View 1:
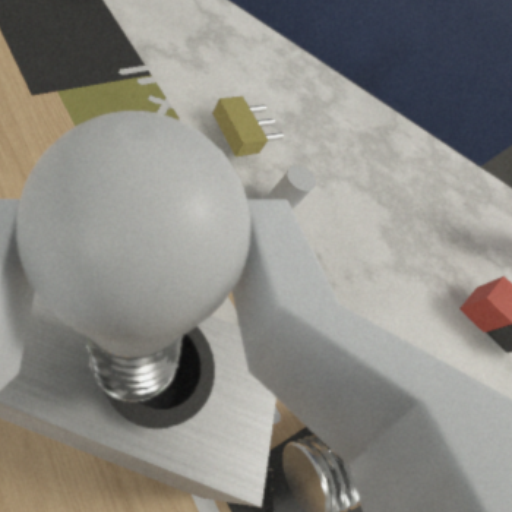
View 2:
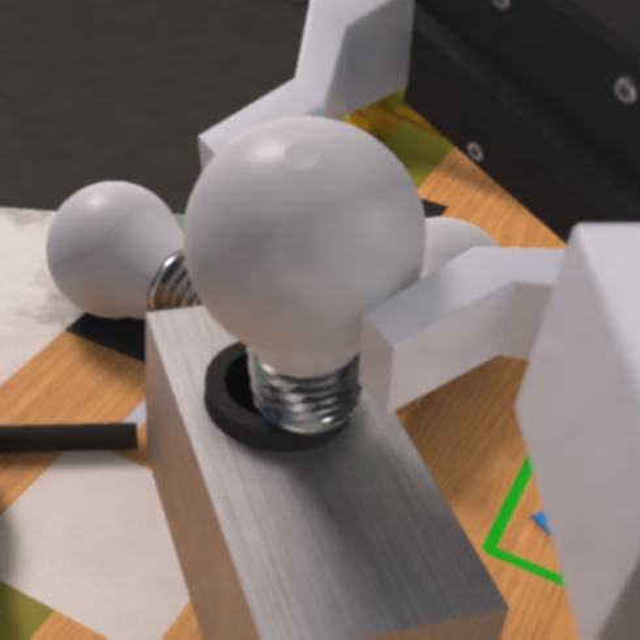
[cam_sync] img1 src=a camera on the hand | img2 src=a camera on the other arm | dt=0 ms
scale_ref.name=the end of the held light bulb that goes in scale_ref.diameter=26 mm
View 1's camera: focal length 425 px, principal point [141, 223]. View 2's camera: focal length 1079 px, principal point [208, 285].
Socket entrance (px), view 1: [159, 362]
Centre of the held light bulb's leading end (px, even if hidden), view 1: [133, 360]
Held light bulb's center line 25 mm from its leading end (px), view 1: [133, 311]
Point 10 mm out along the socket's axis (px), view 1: [168, 355]
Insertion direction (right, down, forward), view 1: [-0.22, 0.49, 0.84]
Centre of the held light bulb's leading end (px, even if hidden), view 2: [307, 387]
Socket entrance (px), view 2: [279, 381]
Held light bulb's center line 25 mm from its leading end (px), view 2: [305, 326]
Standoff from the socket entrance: 4.7 mm
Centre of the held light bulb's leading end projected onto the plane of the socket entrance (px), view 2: [305, 402]
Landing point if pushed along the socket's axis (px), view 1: [130, 363]

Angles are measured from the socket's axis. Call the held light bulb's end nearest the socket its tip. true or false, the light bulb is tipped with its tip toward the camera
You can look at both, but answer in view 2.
false

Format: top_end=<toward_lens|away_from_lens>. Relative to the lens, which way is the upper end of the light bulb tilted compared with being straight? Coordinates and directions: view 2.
top_end=toward_lens

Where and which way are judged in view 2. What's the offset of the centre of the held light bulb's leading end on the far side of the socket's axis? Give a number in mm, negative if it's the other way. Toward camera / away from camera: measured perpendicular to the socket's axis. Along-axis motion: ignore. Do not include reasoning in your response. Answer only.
-6.5

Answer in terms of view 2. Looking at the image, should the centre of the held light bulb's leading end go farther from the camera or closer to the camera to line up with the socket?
Farther

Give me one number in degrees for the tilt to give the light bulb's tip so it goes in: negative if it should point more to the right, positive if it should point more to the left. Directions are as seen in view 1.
+11°
